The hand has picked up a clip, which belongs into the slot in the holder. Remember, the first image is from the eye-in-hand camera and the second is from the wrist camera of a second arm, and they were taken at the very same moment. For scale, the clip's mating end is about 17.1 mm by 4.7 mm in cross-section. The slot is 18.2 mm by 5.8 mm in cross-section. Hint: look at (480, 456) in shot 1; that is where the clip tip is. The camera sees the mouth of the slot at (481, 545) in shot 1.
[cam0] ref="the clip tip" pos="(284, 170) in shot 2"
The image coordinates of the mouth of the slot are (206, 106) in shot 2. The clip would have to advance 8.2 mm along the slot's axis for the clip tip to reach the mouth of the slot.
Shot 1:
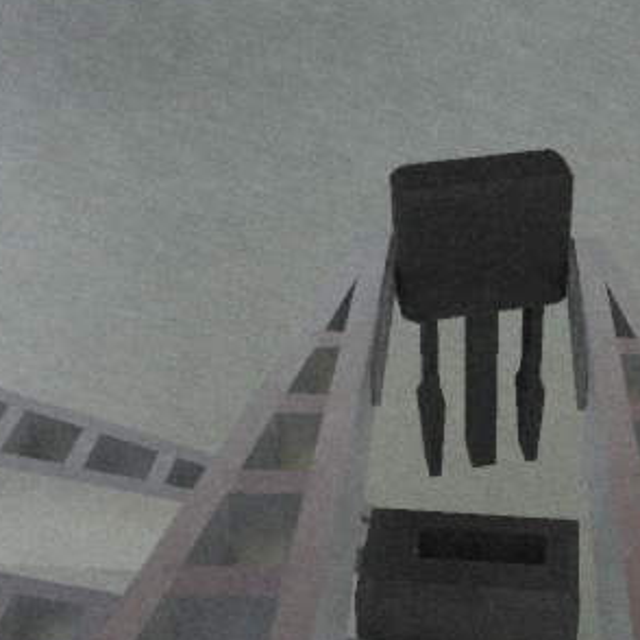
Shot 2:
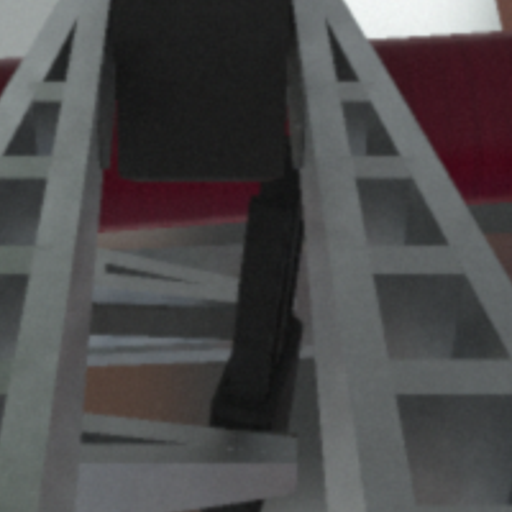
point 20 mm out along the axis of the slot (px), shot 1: (485, 434)
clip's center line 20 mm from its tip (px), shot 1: (481, 348)
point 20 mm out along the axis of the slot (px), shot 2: (206, 247)
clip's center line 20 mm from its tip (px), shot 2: (266, 306)
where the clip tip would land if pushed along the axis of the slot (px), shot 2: (286, 110)
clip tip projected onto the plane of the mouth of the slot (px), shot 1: (479, 500)
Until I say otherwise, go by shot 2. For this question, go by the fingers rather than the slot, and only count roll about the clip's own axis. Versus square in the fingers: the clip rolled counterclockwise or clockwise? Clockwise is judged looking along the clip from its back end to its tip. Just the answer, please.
counterclockwise
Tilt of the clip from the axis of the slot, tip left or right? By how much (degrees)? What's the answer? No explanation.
5° right
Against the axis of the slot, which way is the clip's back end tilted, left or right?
left
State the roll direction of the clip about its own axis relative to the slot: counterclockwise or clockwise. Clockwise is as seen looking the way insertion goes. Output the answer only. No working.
counterclockwise
